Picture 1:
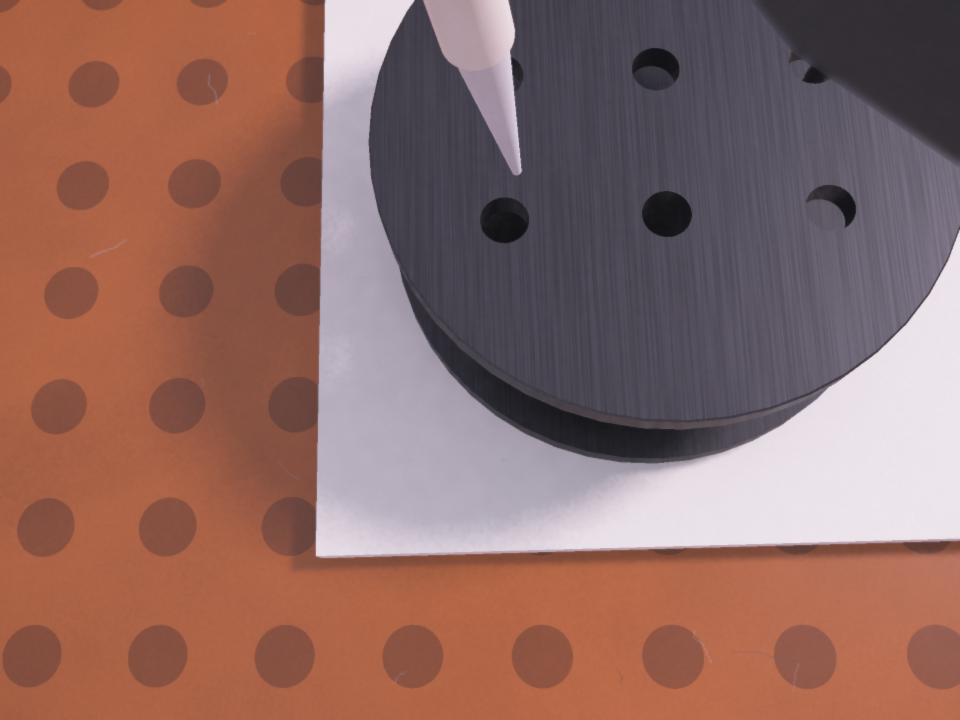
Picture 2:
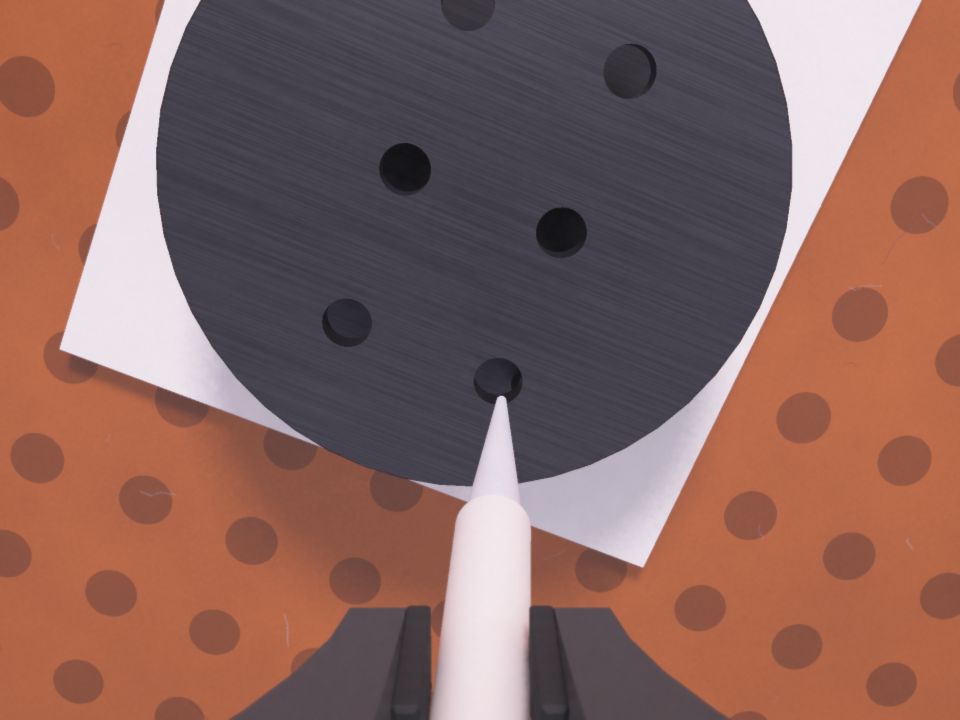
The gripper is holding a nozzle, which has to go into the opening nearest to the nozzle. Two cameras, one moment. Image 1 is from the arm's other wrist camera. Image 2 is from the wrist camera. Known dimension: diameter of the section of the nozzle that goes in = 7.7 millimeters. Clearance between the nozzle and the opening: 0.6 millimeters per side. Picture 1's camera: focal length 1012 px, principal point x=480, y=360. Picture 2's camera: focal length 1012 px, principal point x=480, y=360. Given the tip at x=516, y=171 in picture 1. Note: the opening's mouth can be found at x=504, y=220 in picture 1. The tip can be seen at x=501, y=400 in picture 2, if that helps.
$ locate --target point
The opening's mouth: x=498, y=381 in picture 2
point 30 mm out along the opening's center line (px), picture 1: x=501, y=143
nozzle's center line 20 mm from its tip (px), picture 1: x=499, y=111
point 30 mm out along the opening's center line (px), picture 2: x=501, y=437
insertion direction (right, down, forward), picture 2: [0.00, -0.27, 0.96]
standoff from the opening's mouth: 18.8 mm
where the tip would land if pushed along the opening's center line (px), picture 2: x=499, y=368
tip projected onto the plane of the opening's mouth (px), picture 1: x=517, y=216
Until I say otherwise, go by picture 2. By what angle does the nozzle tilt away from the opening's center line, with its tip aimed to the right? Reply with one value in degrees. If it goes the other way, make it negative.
3
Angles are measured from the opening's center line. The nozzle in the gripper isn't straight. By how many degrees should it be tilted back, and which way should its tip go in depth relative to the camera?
6°, tip away from the camera
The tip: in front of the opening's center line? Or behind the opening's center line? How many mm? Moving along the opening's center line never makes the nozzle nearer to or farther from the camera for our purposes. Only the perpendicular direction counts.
in front, 2.4 mm
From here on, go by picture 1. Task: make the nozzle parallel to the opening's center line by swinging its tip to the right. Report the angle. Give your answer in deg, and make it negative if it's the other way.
-7
